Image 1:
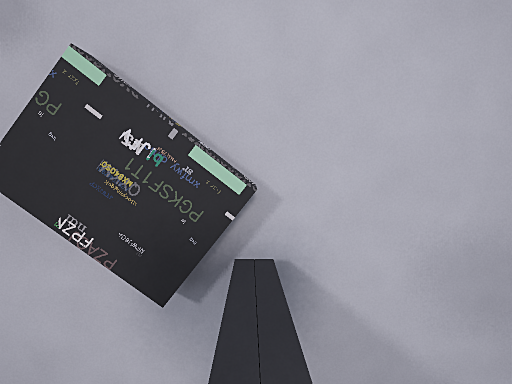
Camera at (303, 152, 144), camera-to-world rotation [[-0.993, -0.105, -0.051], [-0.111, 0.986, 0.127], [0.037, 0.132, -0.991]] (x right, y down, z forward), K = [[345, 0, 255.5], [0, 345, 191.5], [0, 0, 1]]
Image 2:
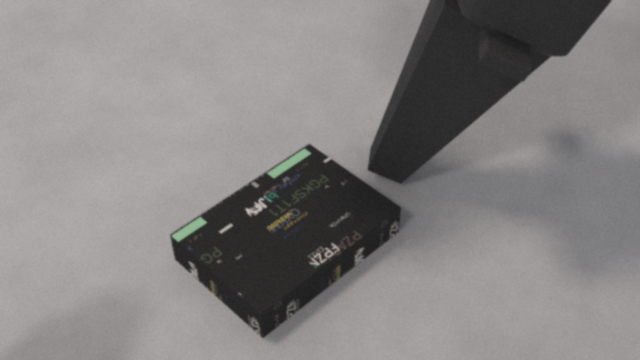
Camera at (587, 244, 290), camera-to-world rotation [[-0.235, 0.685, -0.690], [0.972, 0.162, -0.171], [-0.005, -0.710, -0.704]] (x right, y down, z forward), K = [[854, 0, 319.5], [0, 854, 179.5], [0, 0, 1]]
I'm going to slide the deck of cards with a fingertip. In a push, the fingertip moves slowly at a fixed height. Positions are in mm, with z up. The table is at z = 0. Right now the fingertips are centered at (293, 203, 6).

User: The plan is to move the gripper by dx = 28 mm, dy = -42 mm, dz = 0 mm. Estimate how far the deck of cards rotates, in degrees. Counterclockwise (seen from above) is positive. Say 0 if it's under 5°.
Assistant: 28

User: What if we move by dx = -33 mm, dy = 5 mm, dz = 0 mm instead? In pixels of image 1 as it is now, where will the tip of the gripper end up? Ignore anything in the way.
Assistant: (329, 290)

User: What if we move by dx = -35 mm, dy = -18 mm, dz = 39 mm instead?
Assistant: (377, 273)

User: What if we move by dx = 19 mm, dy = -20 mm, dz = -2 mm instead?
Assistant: (213, 220)
